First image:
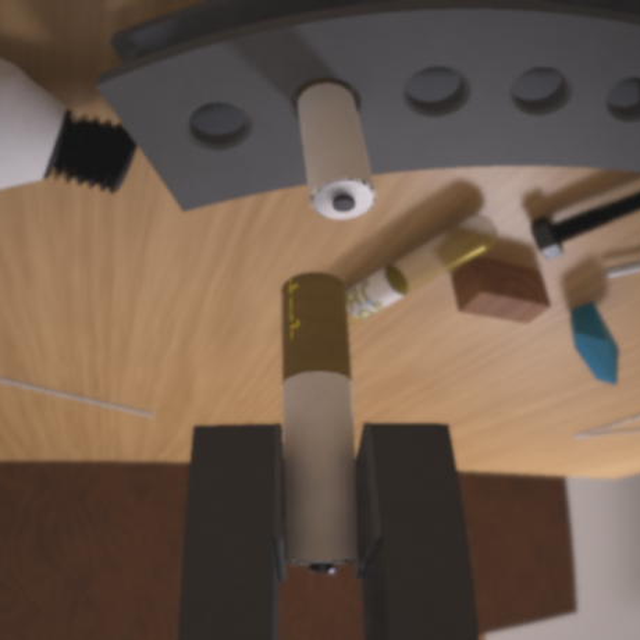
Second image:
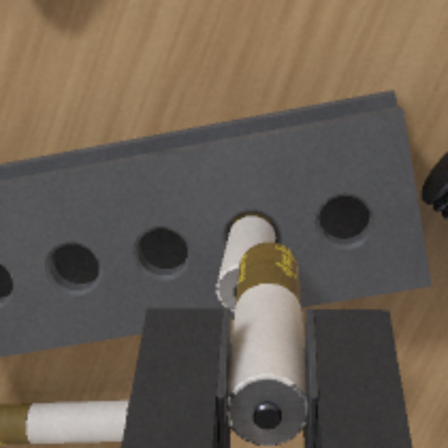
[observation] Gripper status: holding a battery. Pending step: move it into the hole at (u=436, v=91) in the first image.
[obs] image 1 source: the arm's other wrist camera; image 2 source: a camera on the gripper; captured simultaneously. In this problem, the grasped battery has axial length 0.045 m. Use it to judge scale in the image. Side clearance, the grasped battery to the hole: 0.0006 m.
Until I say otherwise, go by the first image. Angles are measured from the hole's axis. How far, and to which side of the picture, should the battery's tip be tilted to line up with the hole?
2° to the left
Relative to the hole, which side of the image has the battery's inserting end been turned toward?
Right
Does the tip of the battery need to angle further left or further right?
Further left
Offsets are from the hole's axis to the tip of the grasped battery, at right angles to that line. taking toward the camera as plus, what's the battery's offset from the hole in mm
-6.1 mm
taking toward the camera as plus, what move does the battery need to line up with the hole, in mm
+6.1 mm
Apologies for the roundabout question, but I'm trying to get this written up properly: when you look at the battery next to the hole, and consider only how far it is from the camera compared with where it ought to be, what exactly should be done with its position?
Move it closer to the camera
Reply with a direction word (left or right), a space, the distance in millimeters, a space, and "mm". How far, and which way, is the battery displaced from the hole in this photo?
left 28.8 mm
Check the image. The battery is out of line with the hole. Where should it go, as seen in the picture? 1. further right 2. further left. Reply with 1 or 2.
1
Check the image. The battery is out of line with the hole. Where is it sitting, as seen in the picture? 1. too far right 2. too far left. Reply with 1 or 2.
2
